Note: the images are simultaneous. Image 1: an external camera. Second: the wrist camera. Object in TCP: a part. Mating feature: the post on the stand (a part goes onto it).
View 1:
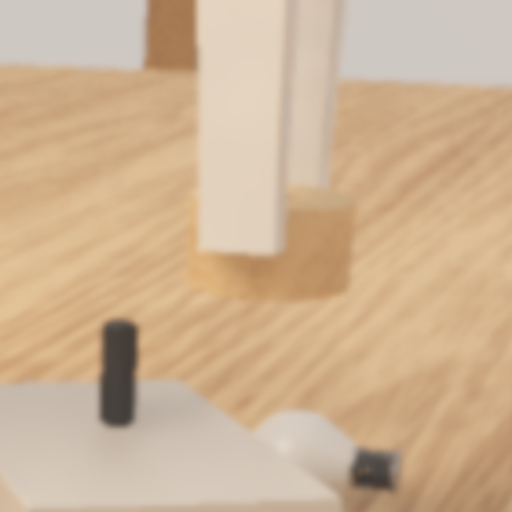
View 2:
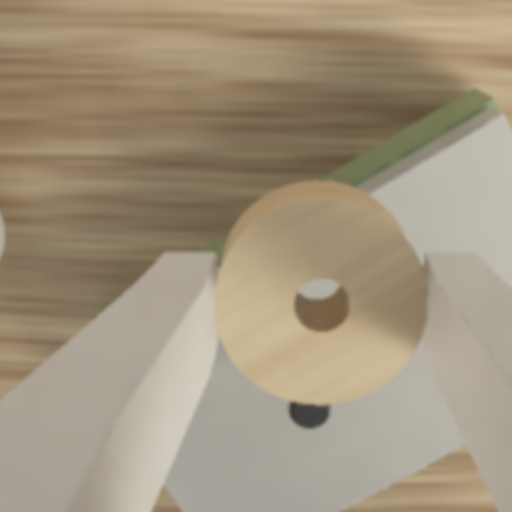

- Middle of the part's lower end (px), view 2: (317, 274)
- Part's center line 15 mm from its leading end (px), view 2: (320, 297)
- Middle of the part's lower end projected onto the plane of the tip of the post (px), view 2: (316, 259)
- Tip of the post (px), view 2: (309, 412)
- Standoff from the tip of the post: 11 mm
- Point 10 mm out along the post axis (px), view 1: (122, 278)
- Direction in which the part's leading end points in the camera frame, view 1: [-0.01, 0.95, 0.30]
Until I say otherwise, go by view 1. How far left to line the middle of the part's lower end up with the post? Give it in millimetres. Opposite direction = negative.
32
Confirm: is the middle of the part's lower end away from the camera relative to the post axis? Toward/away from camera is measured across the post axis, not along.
No
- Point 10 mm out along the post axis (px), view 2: (309, 432)
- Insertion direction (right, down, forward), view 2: [0.00, -0.14, 0.99]
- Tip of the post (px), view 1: (121, 321)
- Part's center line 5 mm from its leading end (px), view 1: (268, 262)
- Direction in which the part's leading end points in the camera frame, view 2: [-0.03, -0.12, 0.99]
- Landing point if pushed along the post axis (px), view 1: (263, 334)
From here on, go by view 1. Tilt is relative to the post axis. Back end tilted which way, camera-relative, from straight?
Toward the camera.
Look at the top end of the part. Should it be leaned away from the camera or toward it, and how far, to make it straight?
Away from the camera, 2 degrees
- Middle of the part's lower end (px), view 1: (267, 284)
